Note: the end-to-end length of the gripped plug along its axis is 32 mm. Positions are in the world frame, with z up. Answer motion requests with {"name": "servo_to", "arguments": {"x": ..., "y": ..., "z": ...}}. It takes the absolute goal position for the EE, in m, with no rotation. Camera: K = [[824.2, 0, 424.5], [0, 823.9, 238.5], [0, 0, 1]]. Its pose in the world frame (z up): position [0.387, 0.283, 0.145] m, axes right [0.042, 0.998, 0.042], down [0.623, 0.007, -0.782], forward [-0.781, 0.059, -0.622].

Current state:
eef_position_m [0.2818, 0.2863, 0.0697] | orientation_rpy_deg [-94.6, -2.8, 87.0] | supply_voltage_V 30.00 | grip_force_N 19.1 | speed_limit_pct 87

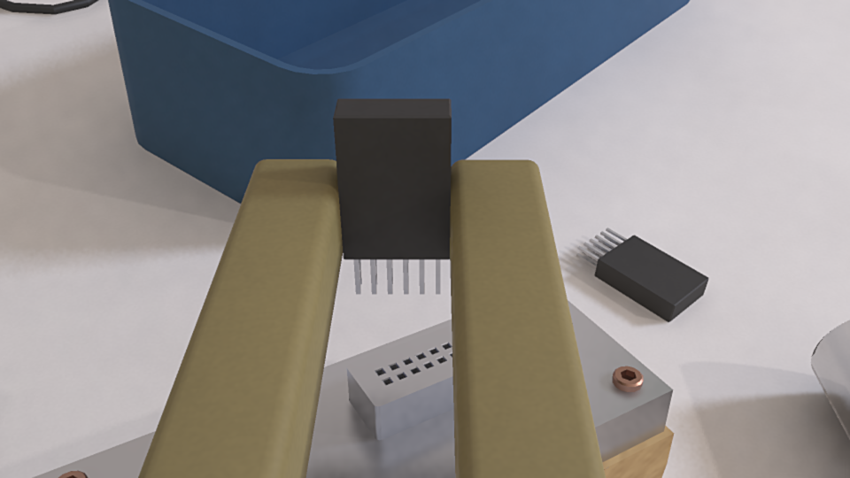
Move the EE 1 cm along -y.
{"name": "servo_to", "arguments": {"x": 0.2818, "y": 0.2763, "z": 0.0697}}

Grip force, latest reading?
19.1 N

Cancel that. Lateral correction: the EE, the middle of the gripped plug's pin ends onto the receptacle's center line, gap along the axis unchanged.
{"name": "servo_to", "arguments": {"x": 0.2855, "y": 0.2892, "z": 0.0701}}
